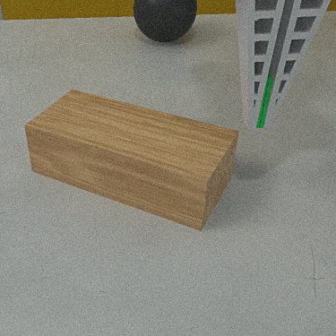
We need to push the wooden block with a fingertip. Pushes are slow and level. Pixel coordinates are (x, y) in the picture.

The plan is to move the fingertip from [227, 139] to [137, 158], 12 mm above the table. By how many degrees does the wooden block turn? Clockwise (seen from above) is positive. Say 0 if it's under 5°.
10
